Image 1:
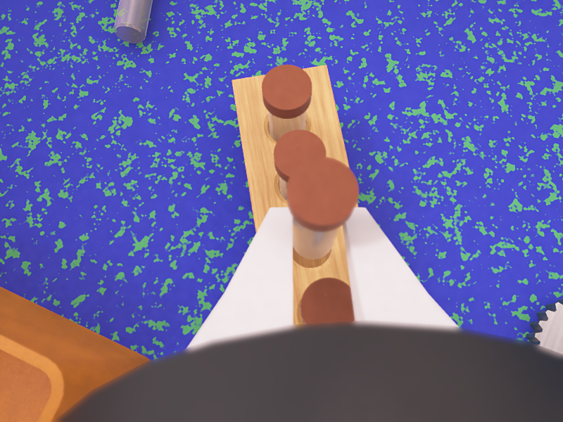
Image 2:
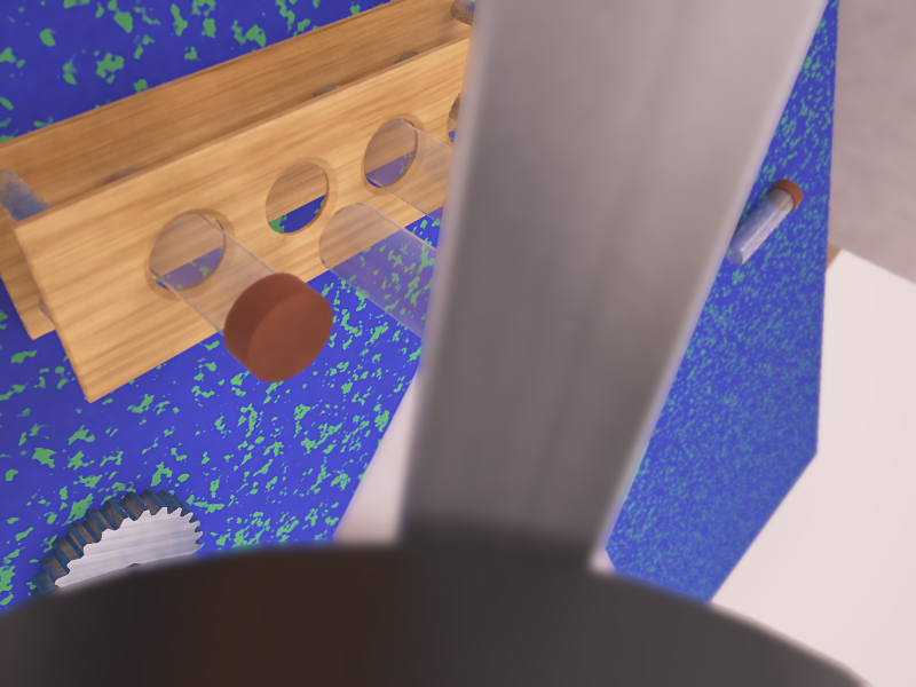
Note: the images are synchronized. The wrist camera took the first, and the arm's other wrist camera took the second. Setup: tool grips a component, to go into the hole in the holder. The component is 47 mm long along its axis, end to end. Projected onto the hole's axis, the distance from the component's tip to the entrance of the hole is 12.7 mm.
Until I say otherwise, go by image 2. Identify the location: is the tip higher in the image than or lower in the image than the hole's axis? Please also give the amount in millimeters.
0.4 mm lower
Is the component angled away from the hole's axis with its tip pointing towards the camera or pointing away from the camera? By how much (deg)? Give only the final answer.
0°
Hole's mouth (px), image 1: [310, 246]
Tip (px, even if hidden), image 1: [312, 239]
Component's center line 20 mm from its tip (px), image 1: [316, 222]
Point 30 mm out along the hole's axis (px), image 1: [314, 223]
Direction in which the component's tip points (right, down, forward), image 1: [0.01, 0.27, 0.96]
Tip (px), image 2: [345, 235]
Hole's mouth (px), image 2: [301, 201]
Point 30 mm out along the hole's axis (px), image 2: [419, 282]
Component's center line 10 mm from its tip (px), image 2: [385, 263]
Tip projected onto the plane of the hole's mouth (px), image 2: [299, 202]
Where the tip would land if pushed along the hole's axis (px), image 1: [310, 247]
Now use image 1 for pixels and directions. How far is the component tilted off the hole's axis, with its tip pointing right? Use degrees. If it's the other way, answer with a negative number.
0
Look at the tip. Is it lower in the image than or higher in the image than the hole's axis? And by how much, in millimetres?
0.5 mm lower
